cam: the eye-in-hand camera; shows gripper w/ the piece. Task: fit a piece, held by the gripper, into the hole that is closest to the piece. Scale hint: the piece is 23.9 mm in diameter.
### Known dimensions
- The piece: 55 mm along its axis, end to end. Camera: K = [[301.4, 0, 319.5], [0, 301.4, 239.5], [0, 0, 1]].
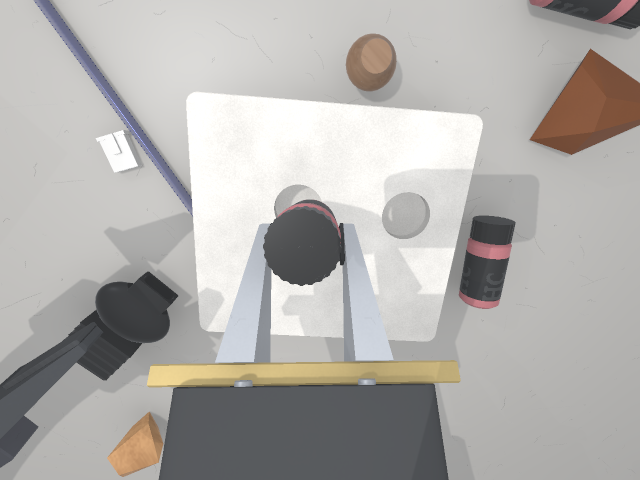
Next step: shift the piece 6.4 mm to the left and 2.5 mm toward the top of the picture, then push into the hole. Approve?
Not yet. Tilt the piece's tail end 9° toward the bottom of the picture, pivoting on its leading end. Then make that move, and guide it straight in.

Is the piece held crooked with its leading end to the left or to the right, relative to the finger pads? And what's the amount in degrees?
right, 2°

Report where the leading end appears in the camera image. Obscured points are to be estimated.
(310, 224)

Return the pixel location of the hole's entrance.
(298, 209)

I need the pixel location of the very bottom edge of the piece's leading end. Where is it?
(310, 245)

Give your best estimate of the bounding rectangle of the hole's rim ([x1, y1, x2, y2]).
[274, 184, 323, 232]

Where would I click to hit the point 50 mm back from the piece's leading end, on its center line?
(303, 244)

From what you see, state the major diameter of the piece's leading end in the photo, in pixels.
42 px

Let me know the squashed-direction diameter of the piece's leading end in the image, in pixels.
42 px

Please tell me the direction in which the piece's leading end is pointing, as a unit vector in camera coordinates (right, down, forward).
[0.01, -0.17, 0.99]

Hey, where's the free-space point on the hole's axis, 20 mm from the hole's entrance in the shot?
(296, 218)

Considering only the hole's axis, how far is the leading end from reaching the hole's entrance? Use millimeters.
Unclear when looking along the axis: about 11 to 28 mm. A look from the side would settle it.

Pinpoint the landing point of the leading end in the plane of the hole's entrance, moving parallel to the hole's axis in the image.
(310, 213)

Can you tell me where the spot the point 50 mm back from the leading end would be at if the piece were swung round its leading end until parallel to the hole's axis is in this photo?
(309, 268)
